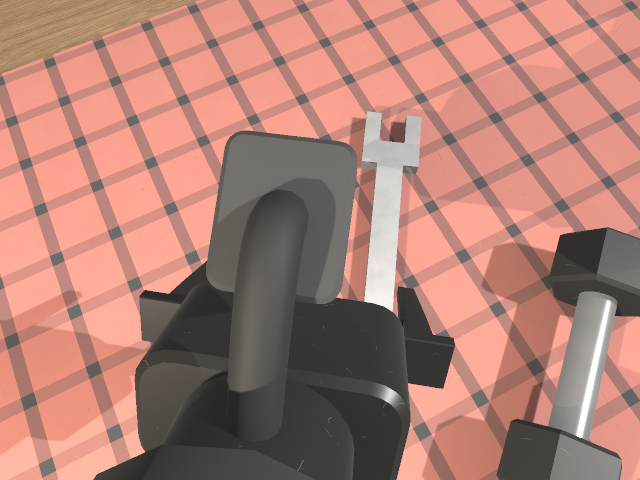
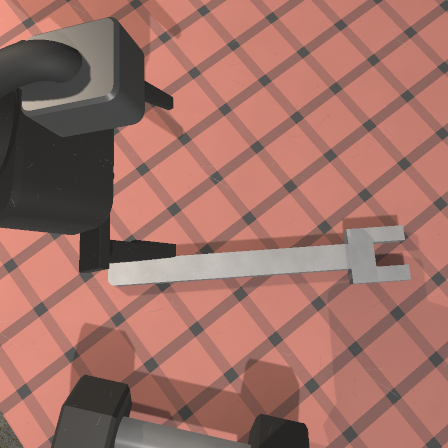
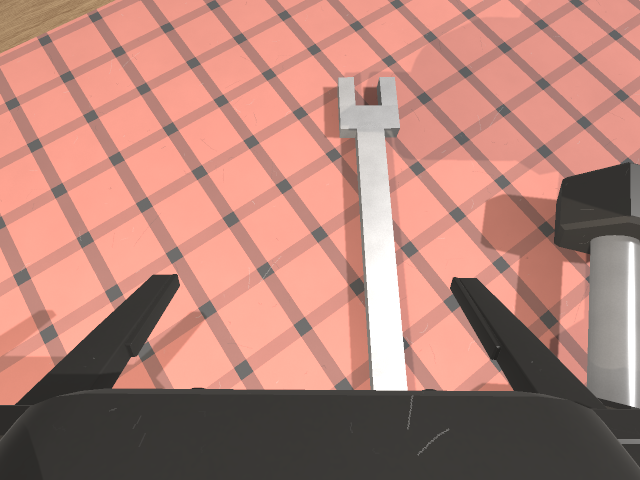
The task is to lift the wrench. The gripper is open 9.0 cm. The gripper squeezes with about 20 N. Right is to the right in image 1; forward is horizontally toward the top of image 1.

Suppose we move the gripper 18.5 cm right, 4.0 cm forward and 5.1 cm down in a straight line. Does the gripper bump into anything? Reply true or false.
false
